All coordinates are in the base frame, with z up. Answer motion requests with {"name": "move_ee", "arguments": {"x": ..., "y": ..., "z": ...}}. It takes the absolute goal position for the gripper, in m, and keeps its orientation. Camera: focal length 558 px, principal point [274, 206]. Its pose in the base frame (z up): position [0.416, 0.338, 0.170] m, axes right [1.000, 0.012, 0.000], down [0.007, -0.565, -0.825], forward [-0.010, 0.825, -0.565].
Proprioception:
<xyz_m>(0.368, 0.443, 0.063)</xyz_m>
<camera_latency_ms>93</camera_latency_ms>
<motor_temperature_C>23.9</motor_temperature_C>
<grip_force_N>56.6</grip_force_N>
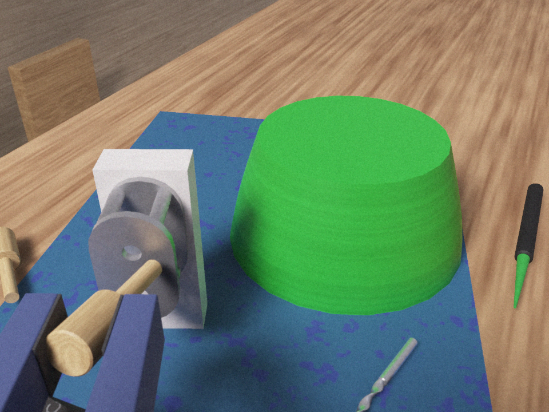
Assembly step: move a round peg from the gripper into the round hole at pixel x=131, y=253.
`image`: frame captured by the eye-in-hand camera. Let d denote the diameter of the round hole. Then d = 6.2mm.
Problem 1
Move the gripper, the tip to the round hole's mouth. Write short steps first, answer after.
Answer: Now at (0.368, 0.443, 0.063)
Move by (-0.007, 0.004, 0.003)
x: 0.368 - 0.007 = 0.361
y: 0.443 + 0.004 = 0.447
z: 0.063 + 0.003 = 0.066
Answer: {"name": "move_ee", "arguments": {"x": 0.361, "y": 0.447, "z": 0.066}}
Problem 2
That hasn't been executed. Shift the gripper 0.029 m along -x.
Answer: {"name": "move_ee", "arguments": {"x": 0.339, "y": 0.443, "z": 0.063}}
